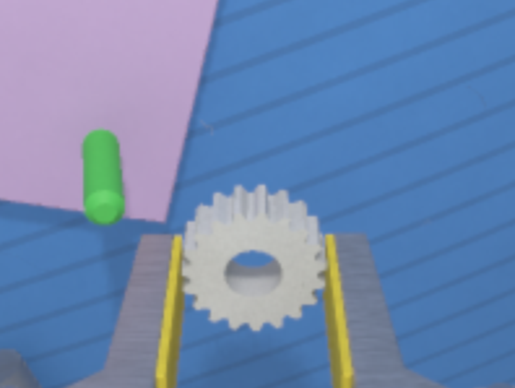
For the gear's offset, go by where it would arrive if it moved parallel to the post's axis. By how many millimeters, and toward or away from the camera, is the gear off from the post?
8.8 mm away from the camera.
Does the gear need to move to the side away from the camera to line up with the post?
No
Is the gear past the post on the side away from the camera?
Yes
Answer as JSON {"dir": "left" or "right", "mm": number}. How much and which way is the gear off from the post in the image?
{"dir": "right", "mm": 26.7}
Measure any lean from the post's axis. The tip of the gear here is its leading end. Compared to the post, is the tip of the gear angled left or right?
Right.
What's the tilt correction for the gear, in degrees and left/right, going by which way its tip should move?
10° left
